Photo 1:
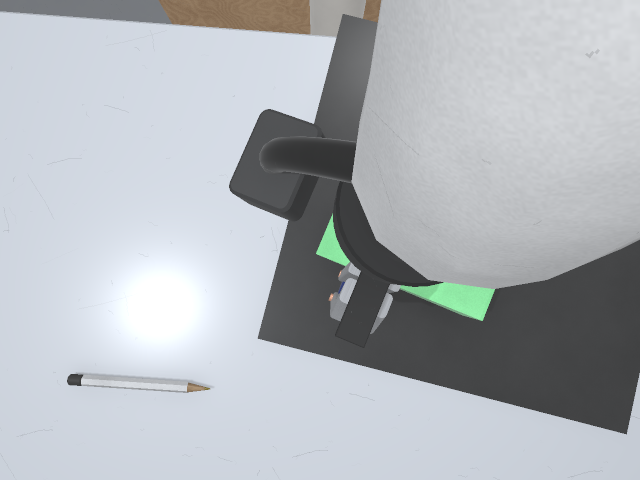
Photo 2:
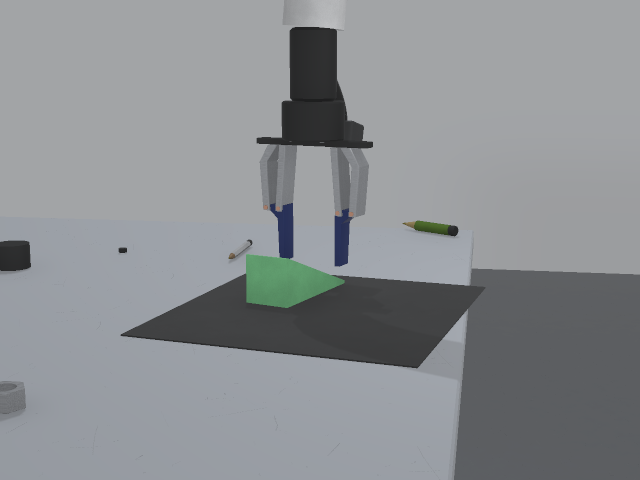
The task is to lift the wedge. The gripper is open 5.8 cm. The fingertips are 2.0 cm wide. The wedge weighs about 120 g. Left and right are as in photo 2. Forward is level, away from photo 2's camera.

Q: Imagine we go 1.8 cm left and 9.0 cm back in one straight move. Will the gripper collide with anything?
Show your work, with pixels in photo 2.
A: Path of the gripper's tip: (313, 261) to (293, 281)
Height above the table: 2.7 cm to 2.7 cm
After 2.2 cm, a finger hits the wedge at (276, 264).
Answer: Yes
